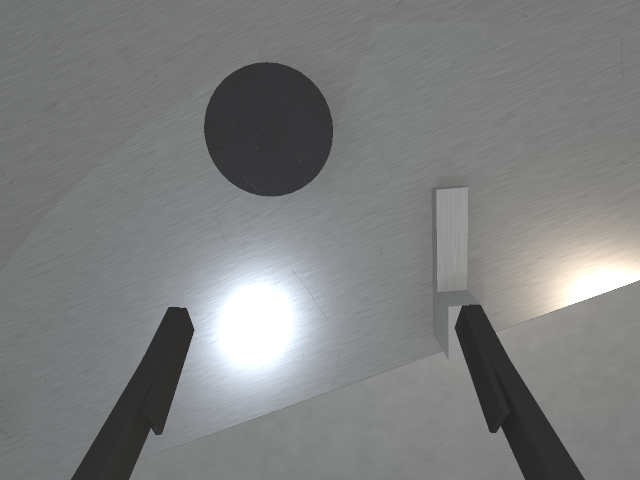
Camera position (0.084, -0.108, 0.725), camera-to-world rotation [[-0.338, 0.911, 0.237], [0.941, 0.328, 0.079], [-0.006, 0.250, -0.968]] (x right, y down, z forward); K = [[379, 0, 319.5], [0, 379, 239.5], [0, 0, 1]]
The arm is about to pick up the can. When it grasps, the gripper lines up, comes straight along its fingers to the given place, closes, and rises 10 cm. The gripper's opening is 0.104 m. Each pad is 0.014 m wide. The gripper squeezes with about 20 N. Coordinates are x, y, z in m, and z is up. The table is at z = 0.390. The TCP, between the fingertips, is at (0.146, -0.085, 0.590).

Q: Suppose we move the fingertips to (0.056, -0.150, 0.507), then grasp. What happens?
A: The fingers miss it, and close on air.

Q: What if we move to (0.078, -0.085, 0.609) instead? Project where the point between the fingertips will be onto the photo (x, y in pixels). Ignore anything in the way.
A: (401, 149)

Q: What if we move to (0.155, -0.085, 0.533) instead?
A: (318, 283)

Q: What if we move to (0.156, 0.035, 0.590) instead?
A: (585, 426)

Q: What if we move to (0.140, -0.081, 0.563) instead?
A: (337, 281)

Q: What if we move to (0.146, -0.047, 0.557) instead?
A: (398, 311)

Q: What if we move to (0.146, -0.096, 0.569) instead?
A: (300, 288)

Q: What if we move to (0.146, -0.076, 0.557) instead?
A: (341, 292)

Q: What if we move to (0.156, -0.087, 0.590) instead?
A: (311, 337)
